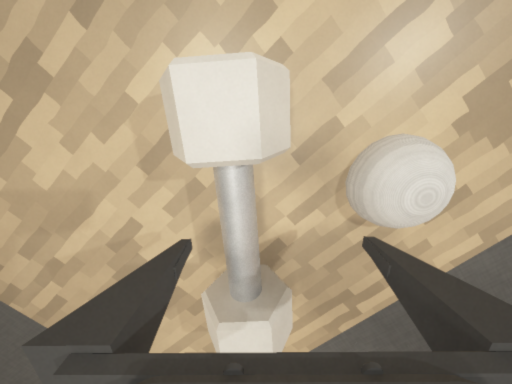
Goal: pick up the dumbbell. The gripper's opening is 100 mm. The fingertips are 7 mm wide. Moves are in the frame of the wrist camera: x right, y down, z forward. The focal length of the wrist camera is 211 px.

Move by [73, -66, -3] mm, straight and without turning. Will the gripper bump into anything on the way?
Yes.
